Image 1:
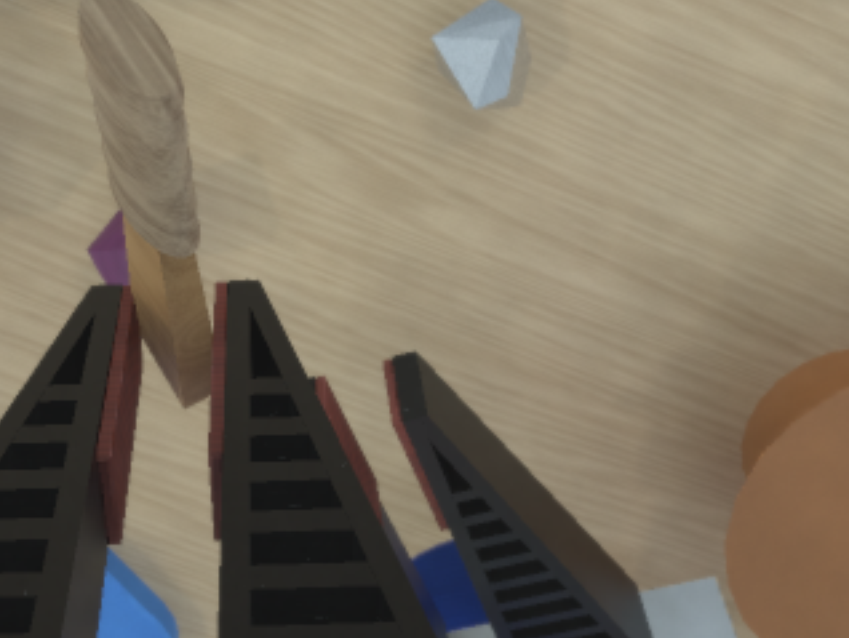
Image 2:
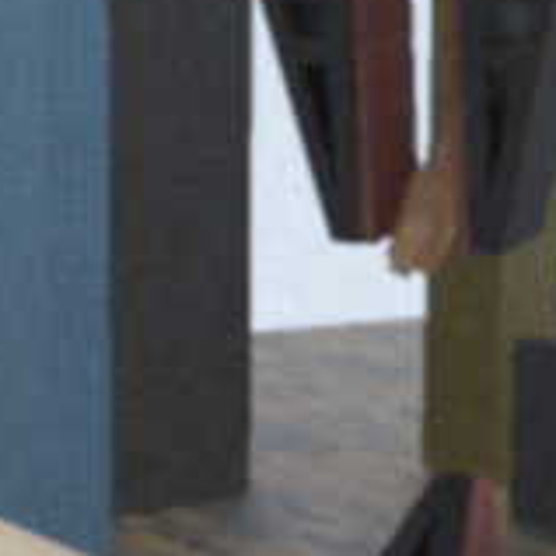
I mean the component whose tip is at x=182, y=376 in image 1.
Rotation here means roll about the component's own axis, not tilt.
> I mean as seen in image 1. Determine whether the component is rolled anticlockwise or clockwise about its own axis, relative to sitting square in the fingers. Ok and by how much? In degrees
29 degrees anticlockwise

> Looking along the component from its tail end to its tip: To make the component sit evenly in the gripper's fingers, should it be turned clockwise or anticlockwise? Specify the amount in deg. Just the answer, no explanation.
29 degrees clockwise

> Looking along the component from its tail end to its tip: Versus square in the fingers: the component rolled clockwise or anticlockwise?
Anticlockwise
